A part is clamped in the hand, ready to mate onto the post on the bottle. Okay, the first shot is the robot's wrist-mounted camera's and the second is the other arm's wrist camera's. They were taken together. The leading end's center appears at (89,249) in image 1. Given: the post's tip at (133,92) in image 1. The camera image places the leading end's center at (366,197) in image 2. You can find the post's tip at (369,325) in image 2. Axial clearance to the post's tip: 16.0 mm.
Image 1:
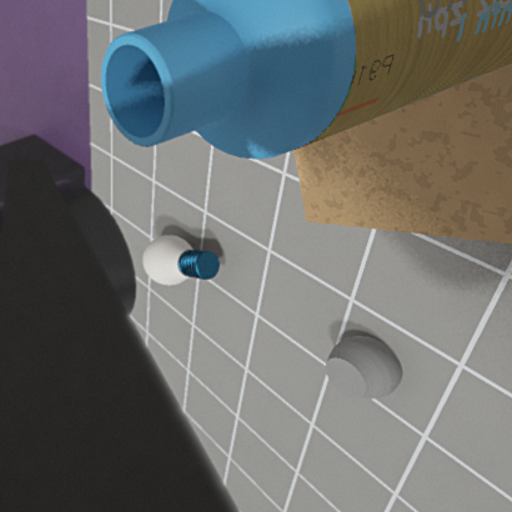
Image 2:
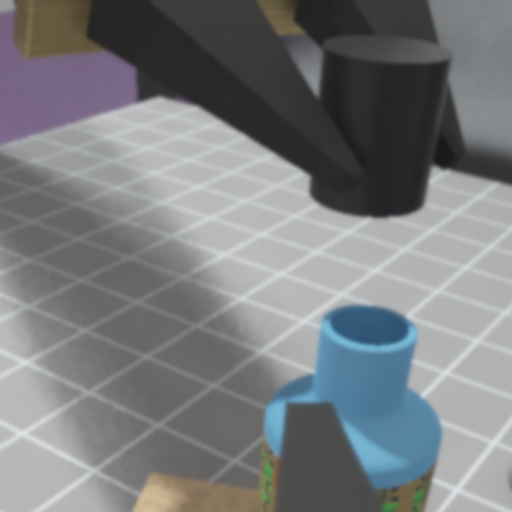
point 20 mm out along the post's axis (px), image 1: (16,130)
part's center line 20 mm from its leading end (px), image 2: (383,80)
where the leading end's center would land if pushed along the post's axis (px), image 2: (354,277)
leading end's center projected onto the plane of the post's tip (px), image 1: (179,213)

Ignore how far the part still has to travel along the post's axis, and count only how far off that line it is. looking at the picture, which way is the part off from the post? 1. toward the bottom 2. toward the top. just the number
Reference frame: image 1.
1

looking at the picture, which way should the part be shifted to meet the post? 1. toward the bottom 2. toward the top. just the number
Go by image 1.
2

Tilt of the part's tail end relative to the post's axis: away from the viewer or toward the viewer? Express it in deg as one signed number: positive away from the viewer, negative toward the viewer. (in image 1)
-0.2
